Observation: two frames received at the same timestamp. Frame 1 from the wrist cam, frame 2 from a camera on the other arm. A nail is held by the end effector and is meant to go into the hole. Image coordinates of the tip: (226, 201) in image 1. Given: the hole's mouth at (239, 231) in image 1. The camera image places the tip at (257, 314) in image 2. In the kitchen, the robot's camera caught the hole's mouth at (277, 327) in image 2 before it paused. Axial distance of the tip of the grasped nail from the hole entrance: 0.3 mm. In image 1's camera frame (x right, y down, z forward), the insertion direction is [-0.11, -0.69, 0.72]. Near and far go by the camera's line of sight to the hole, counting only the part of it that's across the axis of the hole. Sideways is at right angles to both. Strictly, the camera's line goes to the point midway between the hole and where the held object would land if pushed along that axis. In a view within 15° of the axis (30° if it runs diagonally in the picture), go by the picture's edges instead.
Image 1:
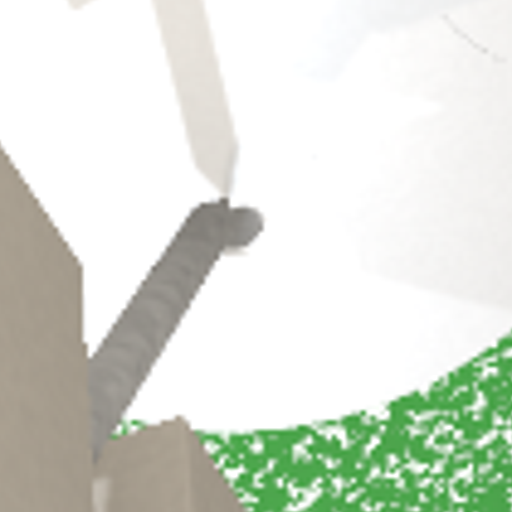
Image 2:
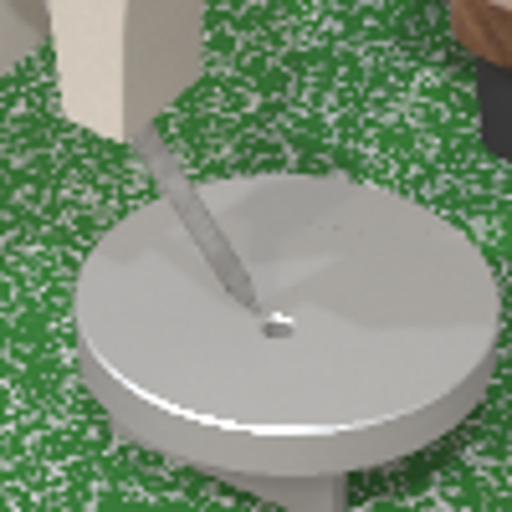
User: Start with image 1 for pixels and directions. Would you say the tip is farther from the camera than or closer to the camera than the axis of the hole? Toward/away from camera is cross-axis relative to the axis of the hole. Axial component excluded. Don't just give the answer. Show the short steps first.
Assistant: Image 1: tip at (226, 201), hole at (239, 231)
Image 2: tip at (257, 314), hole at (277, 327)
Let g be the gap along the axis, d the offset away from image 1's camera, and s the offset to the right in image 1
s ≈ -0.2 mm
In image 1 it looks -2.4 mm out along the axis: 0.62 g + 0.78 d = -2.4
In image 2 it looks 1.5 mm out along the axis: 0.79 g - 0.43 d + 0.45 s = 1.5
Solving: g = 0.2 mm, d = -3.3 mm
=> closer
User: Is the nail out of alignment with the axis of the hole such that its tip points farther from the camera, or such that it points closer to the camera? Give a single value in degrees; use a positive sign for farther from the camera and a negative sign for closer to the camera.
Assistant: 23
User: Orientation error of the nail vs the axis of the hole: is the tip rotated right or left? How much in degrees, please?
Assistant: right, 18°
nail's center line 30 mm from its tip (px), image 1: (113, 375)
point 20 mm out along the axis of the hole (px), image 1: (305, 416)
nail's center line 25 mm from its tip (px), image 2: (159, 159)
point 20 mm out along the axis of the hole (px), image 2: (282, 193)
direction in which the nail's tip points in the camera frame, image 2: [0.52, 0.72, 0.46]
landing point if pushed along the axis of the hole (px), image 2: (257, 315)
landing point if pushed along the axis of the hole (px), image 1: (225, 199)
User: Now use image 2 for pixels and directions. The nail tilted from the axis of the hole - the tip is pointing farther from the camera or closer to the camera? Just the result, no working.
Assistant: closer
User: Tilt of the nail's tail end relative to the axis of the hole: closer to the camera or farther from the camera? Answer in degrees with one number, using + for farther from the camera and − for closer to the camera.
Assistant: 3
